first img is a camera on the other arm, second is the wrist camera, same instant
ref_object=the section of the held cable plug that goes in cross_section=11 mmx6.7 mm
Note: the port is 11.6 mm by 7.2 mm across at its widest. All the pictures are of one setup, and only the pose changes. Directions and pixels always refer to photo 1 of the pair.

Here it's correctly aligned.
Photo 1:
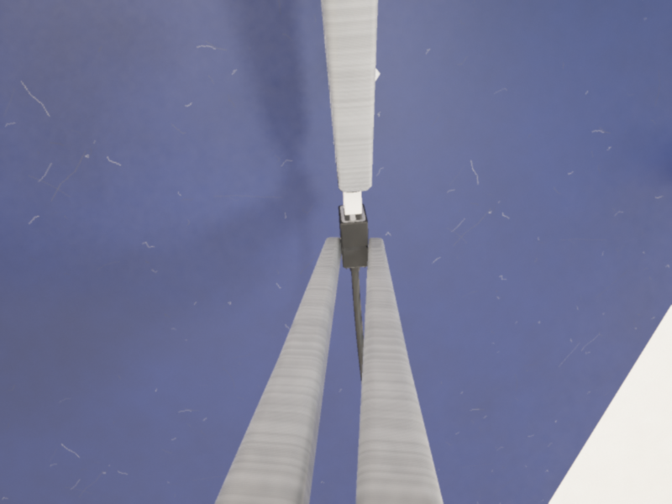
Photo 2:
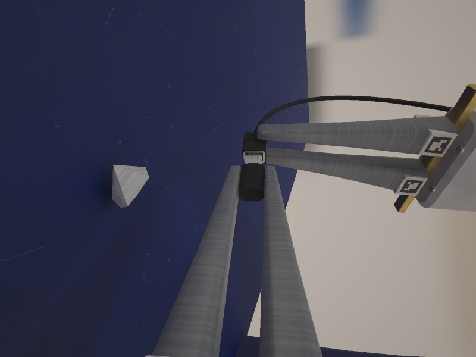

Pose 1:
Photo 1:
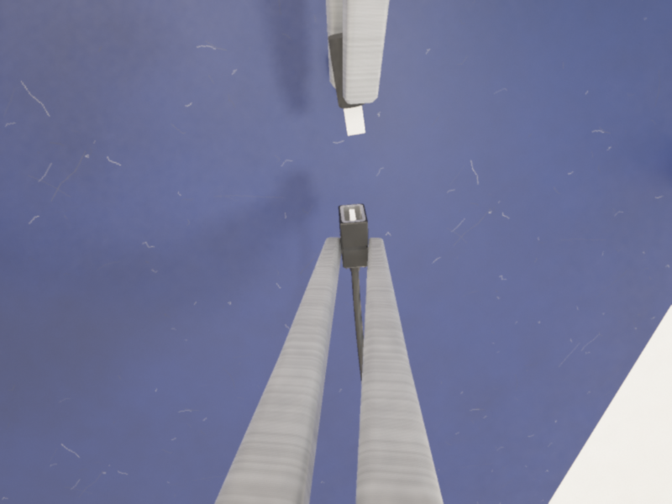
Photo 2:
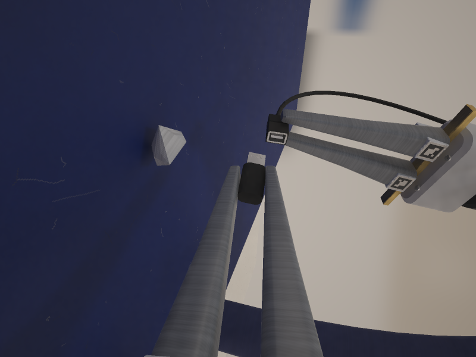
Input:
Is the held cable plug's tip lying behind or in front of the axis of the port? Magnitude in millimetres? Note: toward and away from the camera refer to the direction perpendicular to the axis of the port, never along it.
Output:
behind, 14.0 mm
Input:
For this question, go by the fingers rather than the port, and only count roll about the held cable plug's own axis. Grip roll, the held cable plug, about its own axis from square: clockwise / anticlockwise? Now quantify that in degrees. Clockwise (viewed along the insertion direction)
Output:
clockwise, 12.6°
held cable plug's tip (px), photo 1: (355, 129)

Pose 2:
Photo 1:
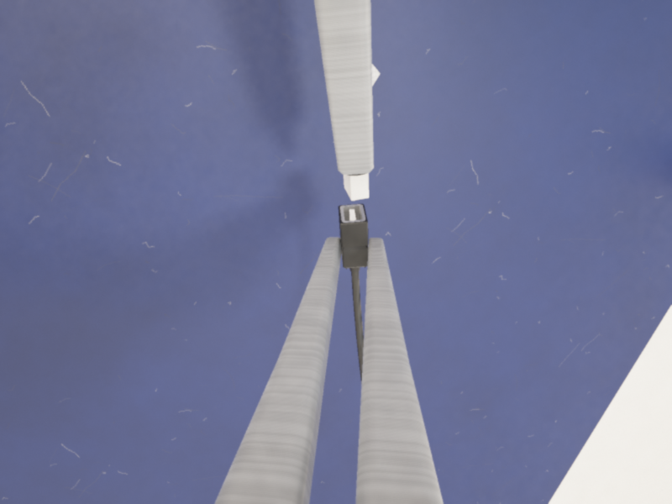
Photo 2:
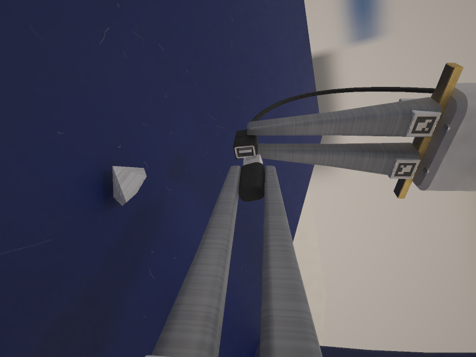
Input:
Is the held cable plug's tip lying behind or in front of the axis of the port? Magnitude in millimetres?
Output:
in front, 6.5 mm
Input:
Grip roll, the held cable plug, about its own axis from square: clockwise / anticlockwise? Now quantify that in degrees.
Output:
anticlockwise, 15.8°
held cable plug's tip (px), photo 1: (356, 192)

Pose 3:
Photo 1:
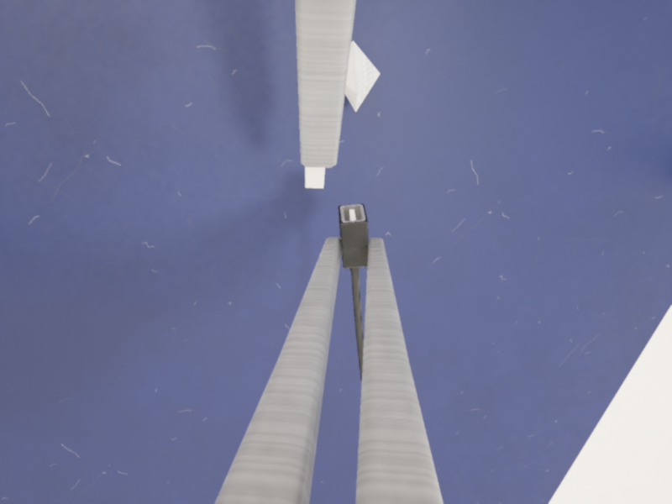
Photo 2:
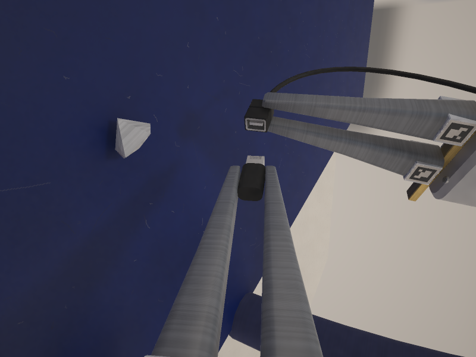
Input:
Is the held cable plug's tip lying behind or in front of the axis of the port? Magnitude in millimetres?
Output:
in front, 4.5 mm
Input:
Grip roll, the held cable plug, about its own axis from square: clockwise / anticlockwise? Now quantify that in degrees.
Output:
clockwise, 0.4°
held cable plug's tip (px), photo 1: (314, 179)

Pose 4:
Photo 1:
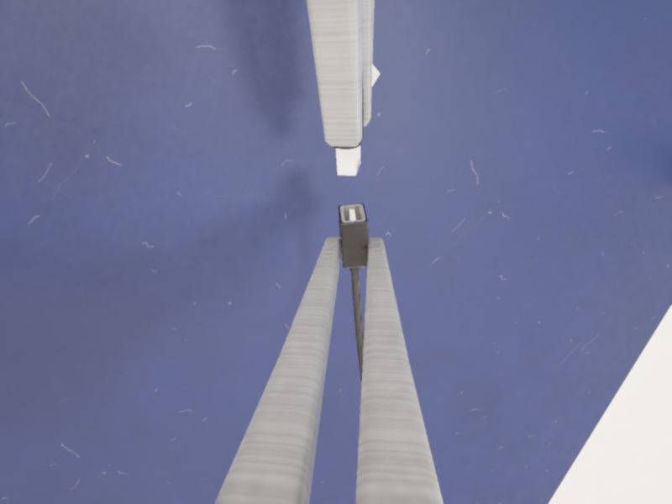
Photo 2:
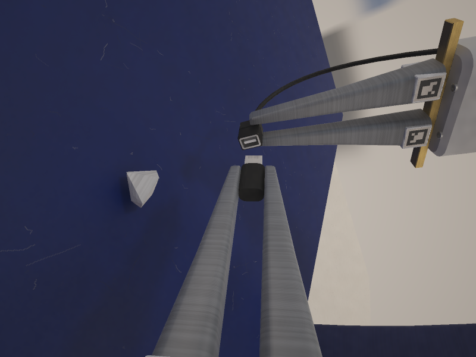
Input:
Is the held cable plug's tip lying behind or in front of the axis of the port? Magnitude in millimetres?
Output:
in front, 3.8 mm
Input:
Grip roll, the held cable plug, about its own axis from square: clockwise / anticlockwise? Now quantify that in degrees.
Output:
clockwise, 0.3°
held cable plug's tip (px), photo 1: (349, 169)

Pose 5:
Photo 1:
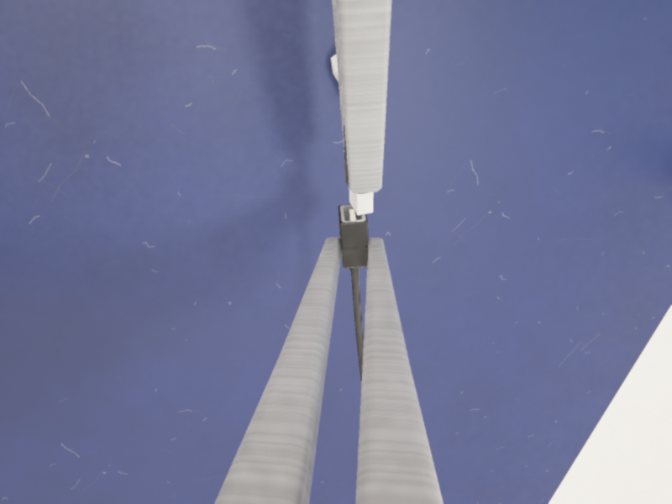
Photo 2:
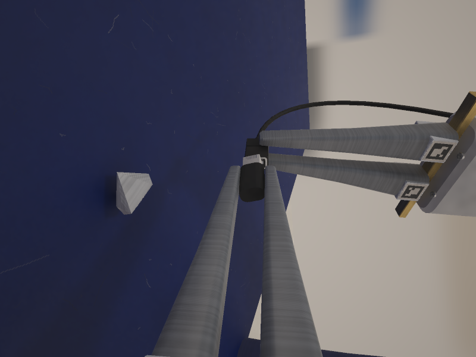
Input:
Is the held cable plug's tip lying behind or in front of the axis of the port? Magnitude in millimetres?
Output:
behind, 2.8 mm
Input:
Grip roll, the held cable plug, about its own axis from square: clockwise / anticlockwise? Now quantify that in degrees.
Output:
anticlockwise, 12.4°
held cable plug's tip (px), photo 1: (361, 207)
